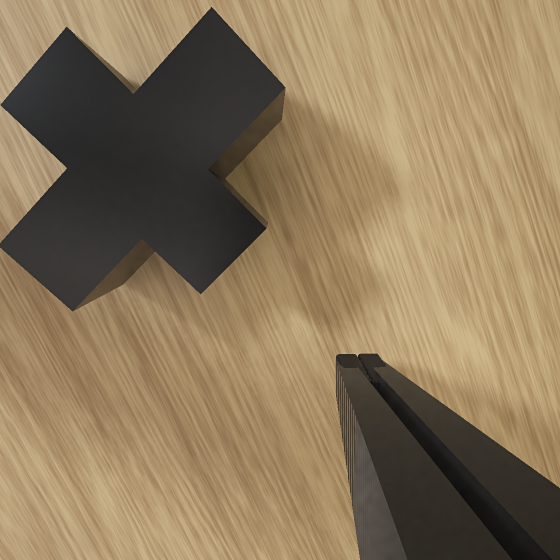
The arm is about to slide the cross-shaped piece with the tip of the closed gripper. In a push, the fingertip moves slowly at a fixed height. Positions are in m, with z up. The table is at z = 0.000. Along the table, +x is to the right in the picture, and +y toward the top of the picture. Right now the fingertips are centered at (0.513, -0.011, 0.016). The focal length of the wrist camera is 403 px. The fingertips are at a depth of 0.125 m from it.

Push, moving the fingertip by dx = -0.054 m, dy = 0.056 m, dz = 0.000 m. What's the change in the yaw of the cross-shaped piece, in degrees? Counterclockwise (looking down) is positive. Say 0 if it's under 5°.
0
